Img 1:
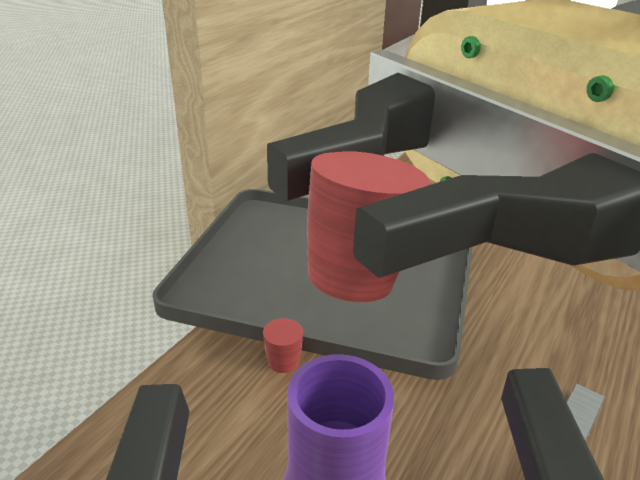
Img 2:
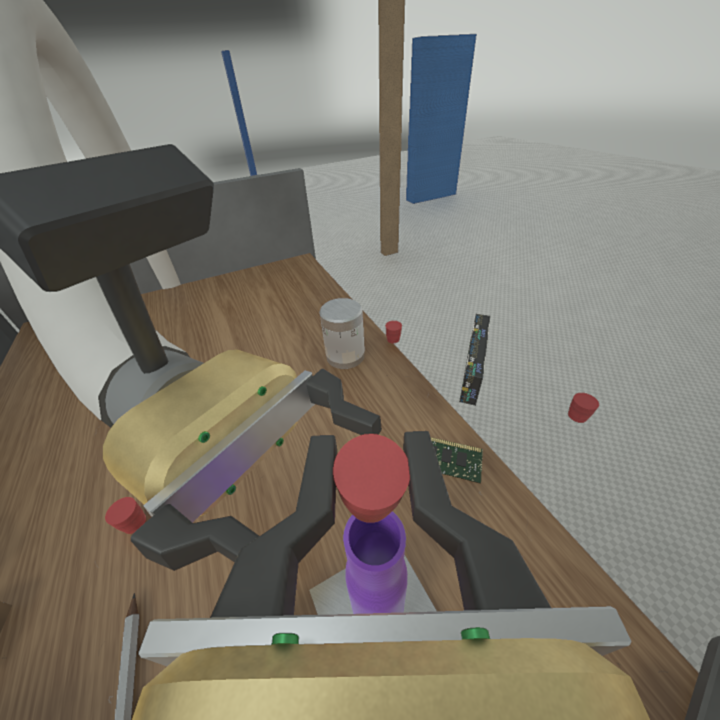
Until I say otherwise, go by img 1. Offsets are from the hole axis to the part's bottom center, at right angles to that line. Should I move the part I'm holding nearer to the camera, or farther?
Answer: I should move it farther.
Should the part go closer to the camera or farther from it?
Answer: Farther
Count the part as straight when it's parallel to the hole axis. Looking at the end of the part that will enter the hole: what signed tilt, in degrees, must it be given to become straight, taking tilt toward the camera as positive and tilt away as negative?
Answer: -8°
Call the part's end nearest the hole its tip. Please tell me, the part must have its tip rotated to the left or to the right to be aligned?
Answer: To the right.
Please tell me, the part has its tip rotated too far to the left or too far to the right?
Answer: Too far to the left.
